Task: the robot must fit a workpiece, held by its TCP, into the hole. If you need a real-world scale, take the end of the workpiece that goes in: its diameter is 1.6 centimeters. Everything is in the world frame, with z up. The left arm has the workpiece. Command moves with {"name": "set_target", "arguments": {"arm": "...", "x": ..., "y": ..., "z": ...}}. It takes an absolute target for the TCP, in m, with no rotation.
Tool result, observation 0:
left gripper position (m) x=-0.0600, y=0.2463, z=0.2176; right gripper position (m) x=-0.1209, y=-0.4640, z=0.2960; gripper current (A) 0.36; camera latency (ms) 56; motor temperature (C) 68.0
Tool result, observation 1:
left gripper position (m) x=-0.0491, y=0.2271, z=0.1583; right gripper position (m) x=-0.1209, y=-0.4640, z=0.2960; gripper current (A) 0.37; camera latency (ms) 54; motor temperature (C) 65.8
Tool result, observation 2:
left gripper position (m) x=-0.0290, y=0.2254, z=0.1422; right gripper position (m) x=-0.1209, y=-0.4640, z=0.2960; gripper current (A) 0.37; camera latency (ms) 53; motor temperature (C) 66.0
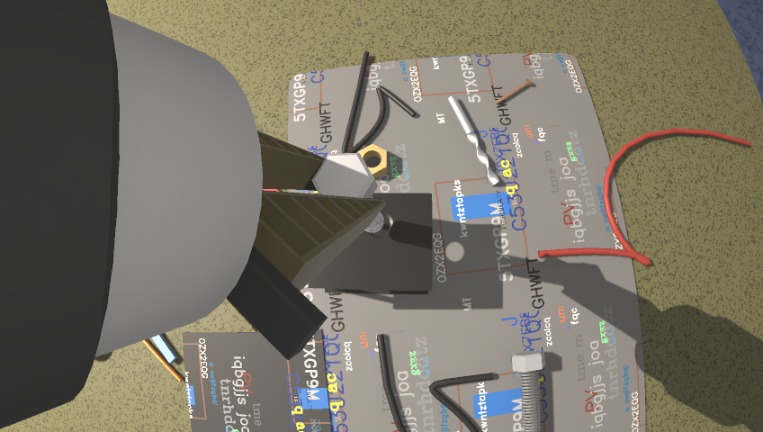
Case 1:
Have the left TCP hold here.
{"name": "set_target", "arguments": {"arm": "left", "x": -0.0290, "y": 0.2254, "z": 0.1422}}
